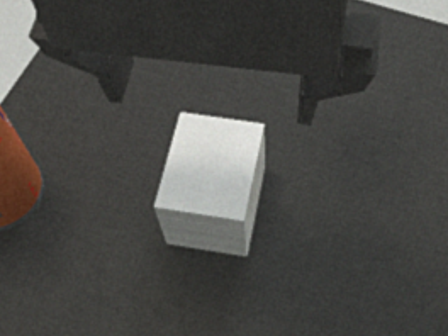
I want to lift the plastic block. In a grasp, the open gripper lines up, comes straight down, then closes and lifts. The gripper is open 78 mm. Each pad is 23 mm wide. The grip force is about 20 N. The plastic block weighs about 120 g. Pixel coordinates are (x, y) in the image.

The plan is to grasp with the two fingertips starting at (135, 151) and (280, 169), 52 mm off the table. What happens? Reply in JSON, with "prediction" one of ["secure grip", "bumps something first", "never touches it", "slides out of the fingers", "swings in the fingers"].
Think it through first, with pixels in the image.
Way in: clear.
Between the pads: nothing. They close 4 mm short of it.
Answer: {"prediction": "never touches it"}
